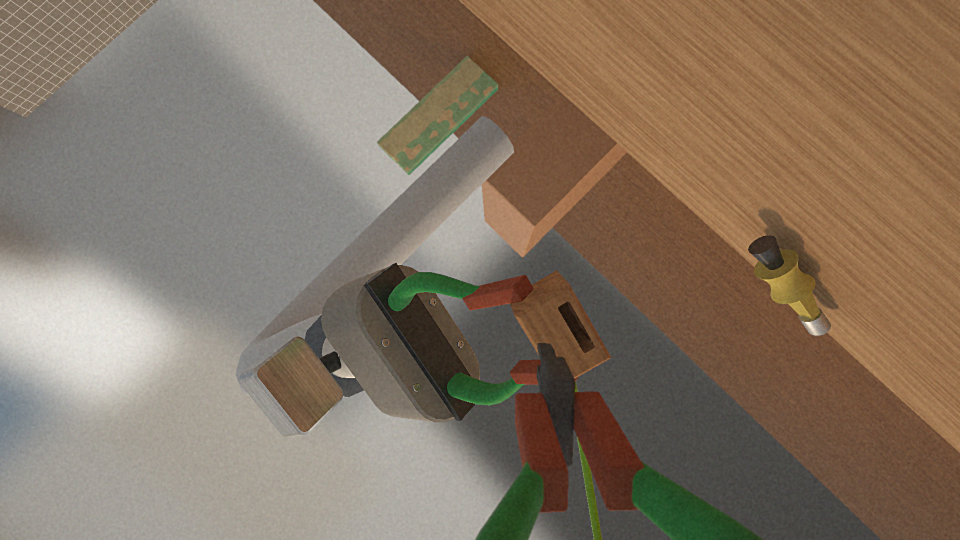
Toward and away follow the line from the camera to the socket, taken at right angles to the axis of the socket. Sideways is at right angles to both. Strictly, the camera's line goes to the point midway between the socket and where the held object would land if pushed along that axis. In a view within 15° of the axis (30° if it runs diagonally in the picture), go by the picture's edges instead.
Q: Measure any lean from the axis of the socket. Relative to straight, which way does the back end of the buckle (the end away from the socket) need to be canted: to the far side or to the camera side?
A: Far side
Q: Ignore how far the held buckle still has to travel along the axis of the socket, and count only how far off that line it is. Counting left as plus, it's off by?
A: 19.7 mm
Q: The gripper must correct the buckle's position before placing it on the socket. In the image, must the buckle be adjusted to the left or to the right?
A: To the right
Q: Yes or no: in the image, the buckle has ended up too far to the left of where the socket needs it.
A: Yes
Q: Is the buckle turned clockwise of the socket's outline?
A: Yes.
